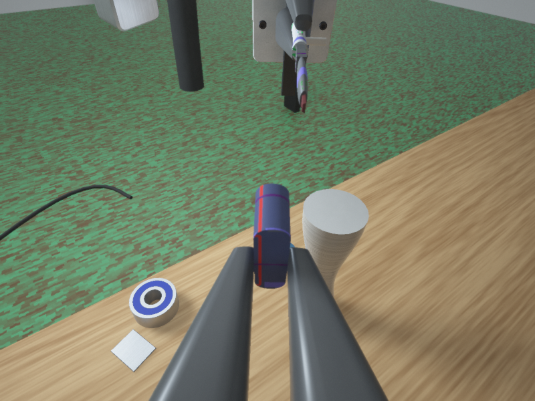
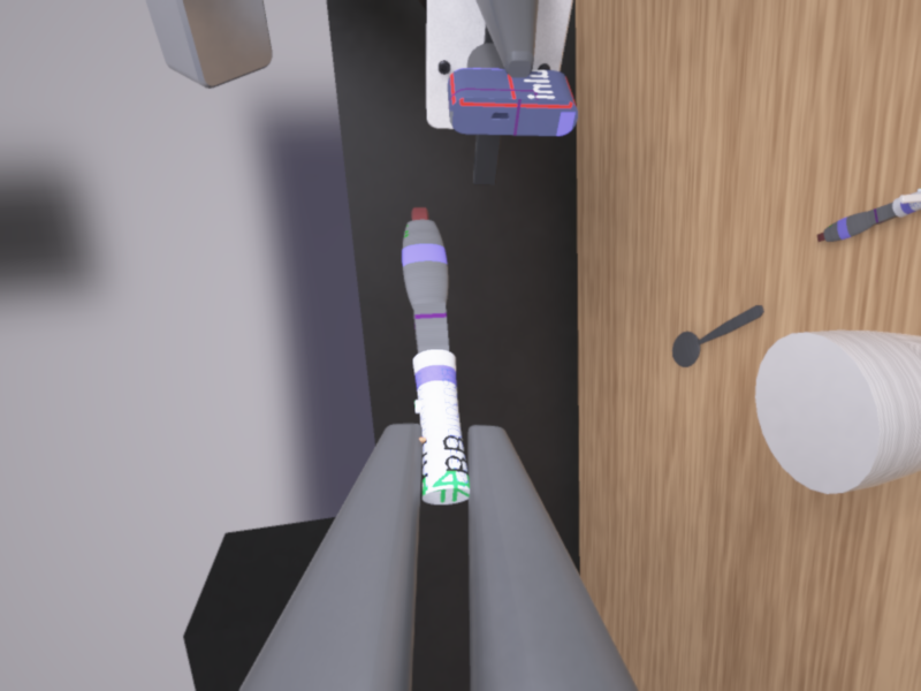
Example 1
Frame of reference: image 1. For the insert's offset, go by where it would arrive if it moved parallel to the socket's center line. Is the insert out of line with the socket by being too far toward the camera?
Yes
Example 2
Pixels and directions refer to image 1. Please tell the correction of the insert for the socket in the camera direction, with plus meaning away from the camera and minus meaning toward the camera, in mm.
+22 mm
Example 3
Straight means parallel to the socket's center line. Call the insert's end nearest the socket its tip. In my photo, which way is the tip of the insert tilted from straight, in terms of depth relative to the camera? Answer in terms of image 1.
Toward the camera
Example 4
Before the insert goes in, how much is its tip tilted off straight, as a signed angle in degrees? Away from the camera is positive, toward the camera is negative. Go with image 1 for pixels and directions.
-4°
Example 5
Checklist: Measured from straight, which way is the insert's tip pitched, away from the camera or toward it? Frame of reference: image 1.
The tip is pitched 4° toward the camera.
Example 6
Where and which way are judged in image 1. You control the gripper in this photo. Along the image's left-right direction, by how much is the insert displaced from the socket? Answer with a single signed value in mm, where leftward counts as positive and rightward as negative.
-13 mm
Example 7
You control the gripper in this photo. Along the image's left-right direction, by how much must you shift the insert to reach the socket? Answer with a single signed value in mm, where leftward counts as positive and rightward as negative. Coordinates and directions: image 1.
+13 mm
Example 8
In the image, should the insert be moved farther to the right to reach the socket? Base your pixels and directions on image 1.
No
